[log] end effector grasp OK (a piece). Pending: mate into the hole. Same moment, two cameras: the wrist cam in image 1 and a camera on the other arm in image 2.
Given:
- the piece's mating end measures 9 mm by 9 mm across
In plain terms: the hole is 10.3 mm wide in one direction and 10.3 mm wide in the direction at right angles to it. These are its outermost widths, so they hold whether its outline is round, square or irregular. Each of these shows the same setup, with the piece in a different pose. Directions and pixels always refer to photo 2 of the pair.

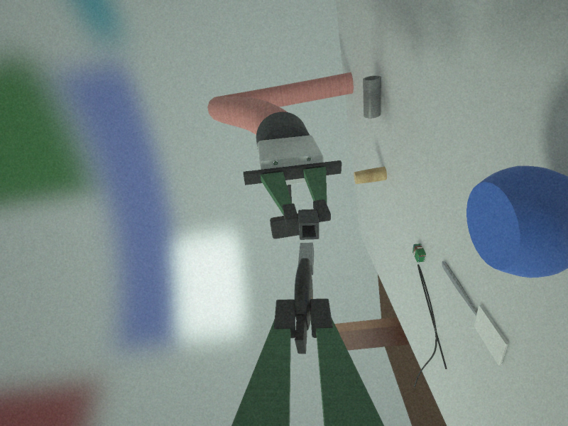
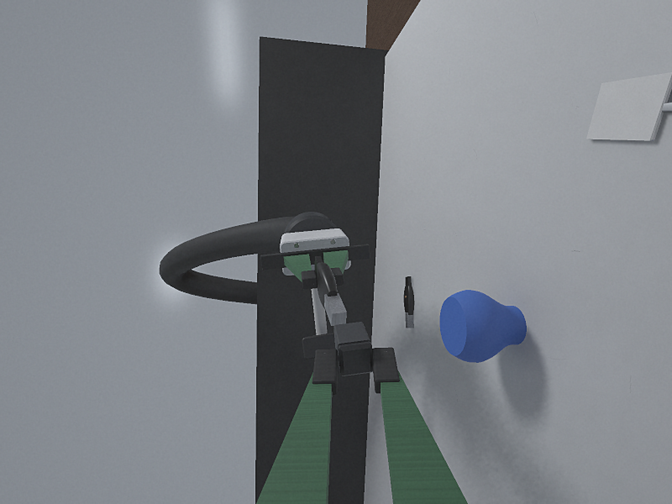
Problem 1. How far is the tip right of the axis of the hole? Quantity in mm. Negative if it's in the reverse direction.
-2.8

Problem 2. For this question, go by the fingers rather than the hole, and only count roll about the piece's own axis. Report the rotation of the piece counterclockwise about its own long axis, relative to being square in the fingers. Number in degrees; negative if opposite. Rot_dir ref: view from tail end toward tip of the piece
5

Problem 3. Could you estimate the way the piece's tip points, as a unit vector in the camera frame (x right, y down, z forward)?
[0.23, 0.42, -0.88]

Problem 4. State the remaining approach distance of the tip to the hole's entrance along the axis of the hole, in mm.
22.4 mm

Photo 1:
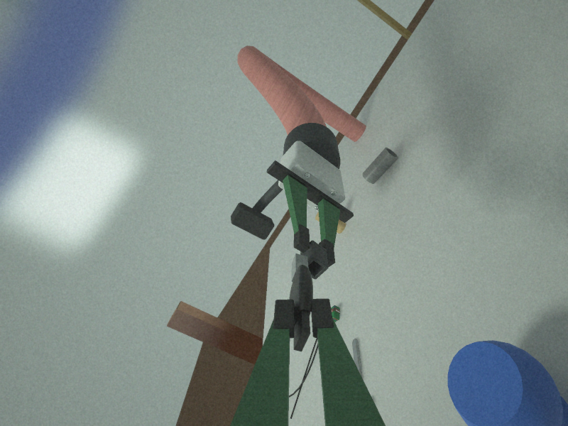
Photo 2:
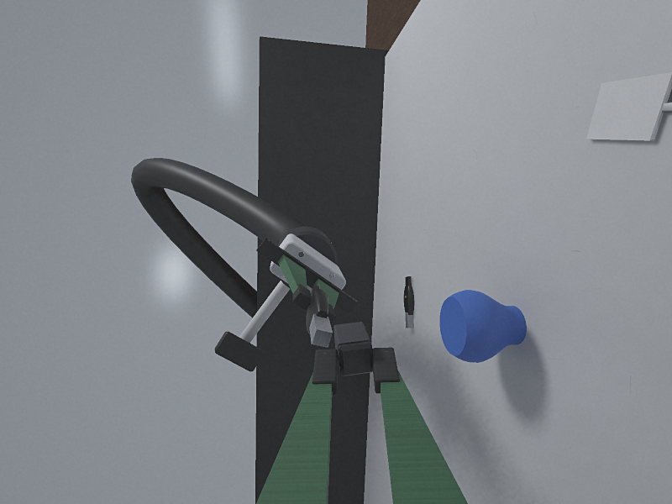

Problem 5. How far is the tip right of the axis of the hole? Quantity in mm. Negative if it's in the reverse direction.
-14.1

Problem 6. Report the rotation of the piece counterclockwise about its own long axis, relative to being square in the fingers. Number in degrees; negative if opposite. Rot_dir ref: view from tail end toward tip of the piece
-20

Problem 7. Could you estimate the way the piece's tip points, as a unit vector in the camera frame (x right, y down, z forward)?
[0.14, 0.20, -0.97]

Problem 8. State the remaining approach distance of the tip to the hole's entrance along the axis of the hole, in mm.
1.1 mm

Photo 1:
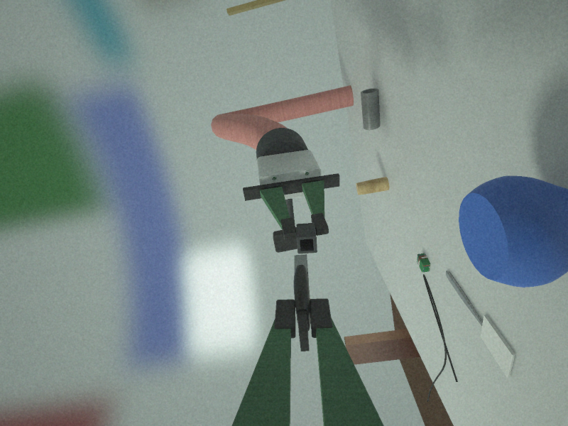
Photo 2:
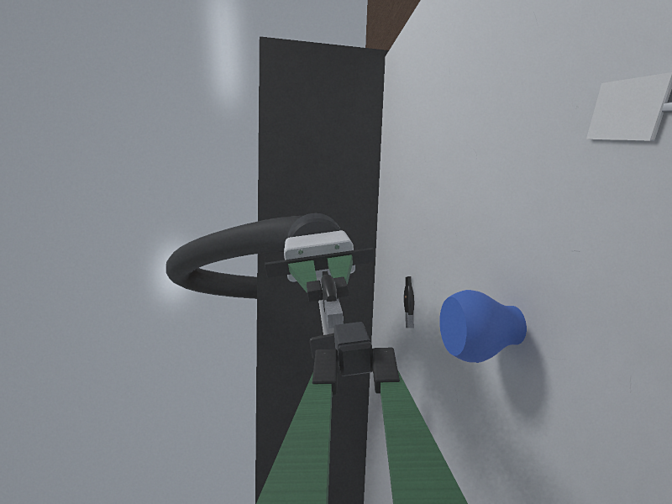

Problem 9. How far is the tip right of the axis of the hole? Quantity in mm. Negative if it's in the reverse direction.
-5.0

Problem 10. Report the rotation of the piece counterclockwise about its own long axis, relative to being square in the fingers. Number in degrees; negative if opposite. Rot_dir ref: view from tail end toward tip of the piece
3

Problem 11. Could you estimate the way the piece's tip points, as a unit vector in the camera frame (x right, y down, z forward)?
[0.12, 0.25, -0.96]

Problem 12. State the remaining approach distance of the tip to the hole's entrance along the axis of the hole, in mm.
19.2 mm

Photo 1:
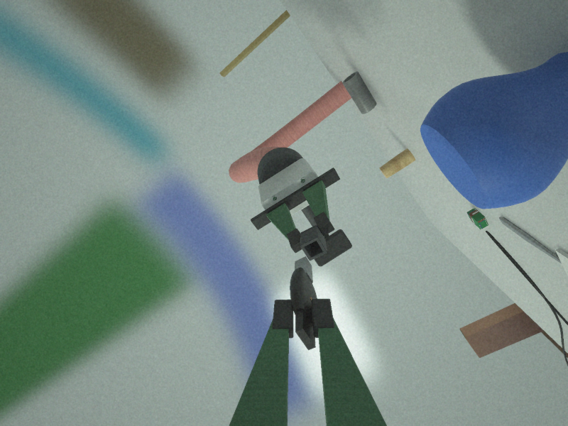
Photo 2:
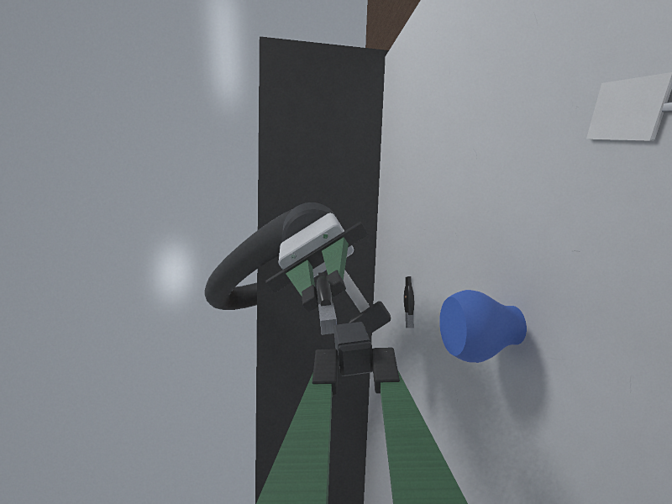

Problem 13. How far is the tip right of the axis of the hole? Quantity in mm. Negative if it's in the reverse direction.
-9.2

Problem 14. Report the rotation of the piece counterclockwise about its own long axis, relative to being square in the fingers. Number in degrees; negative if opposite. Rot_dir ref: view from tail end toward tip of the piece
27

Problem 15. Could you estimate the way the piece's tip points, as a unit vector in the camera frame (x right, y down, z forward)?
[0.10, 0.27, -0.96]

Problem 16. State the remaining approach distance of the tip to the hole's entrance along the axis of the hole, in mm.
10.4 mm
